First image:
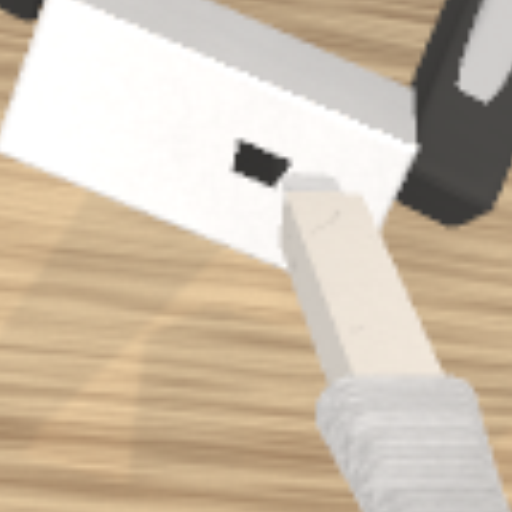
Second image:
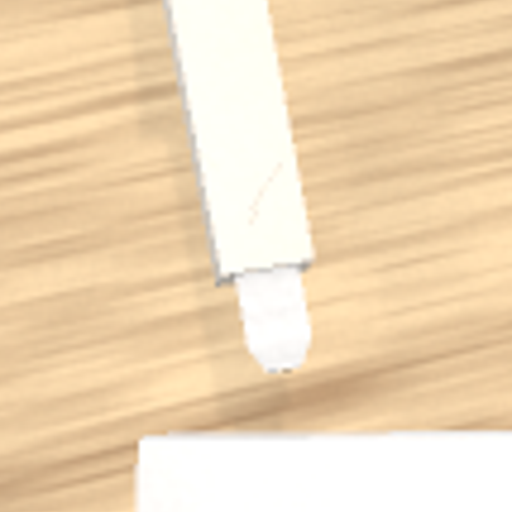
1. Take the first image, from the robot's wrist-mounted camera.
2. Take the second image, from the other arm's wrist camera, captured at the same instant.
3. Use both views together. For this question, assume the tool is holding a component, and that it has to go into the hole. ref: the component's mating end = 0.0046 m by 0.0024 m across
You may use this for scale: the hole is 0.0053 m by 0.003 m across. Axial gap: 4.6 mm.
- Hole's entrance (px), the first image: (259, 165)
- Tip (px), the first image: (304, 180)
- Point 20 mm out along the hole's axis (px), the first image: (252, 255)
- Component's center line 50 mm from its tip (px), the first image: (432, 499)
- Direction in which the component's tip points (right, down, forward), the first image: [-0.19, -0.66, 0.73]
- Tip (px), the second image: (283, 370)
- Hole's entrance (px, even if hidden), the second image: (337, 435)
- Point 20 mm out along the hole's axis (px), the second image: (342, 165)
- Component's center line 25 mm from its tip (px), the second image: (221, 40)
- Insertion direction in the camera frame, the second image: [0.01, 0.99, -0.16]
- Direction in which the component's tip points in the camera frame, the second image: [0.22, 0.96, -0.15]
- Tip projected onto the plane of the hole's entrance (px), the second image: (281, 434)
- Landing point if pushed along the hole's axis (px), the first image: (305, 161)

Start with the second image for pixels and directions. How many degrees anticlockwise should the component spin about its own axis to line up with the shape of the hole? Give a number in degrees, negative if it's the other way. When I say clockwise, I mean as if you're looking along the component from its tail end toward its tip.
-17

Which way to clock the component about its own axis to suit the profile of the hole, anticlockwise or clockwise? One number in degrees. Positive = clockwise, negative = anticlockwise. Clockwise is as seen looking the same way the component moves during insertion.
17

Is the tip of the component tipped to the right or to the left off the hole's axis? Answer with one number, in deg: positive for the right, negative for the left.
12

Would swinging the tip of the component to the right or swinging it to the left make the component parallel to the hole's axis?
Left

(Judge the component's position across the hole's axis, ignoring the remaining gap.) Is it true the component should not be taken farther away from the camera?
No

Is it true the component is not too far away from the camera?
Yes

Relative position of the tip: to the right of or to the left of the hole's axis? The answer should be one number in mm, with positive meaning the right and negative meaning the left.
-3.9

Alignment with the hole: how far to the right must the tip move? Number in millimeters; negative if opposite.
3.9

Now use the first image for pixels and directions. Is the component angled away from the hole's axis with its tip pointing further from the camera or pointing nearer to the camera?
Nearer

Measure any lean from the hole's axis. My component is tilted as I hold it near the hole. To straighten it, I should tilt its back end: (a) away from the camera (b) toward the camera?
b
